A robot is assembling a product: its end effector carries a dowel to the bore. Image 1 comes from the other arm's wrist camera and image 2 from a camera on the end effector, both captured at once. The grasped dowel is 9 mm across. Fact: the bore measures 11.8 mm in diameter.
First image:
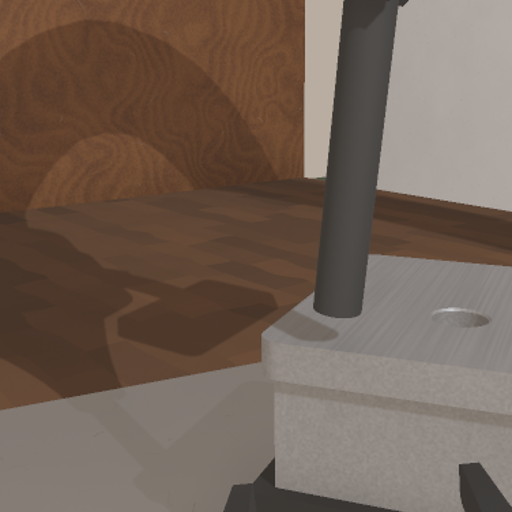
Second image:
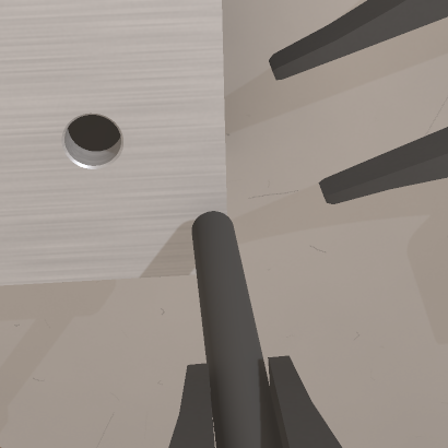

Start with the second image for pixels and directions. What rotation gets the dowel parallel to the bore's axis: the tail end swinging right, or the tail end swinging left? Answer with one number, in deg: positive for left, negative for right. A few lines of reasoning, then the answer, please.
Tip at (212,230)
50 mm back along its center line: (236,368)
If it were straight, that would be at (231,393)
The difference has a component of 3.5 px right
At about 6.32 px/mm, that's 3.5 / 6.32 = 0.6 mm
Its tail end leans asin(0.6 / 50) = 1° that way, so its tip points left
Answer: 1
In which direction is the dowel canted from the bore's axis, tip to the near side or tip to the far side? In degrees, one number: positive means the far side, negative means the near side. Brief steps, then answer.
If it were straight, the dowel would be seen about 31° from end-on
It's seen about 26° from end-on
Its tail end leans 31 - 26 = 5° to the near side, so its tip points to the far side
Answer: 5
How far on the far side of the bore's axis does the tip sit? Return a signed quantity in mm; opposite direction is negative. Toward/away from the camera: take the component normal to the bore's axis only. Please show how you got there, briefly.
The second image: tip at (212,230), bore at (92,141)
The first image: tip at (337,309), bore at (460,317)
Let g be the gap along the axis, d the offset away from the second image's camera, and s the offset to the right in the second image
s ≈ 25.4 mm
In the second image it looks 14.5 mm out along the axis: 0.43 g + 0.89 d - 0.15 s = 14.5
In the first image it looks 0.0 mm out along the axis: 0.95 g + 0.06 d - 0.3 s = 0.0
Solving: g = 6.9 mm, d = 17.2 mm
Answer: 17.2
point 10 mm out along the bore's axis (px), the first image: (462,270)
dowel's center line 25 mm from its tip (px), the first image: (352,175)
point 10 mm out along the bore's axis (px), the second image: (89,163)
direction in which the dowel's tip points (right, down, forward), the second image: [-0.07, -0.34, 0.94]
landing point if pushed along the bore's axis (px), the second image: (211,214)
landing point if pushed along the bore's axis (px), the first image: (336,343)
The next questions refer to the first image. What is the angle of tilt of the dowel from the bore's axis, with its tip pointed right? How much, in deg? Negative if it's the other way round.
-5
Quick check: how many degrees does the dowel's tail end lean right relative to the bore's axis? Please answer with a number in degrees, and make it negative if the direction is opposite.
5
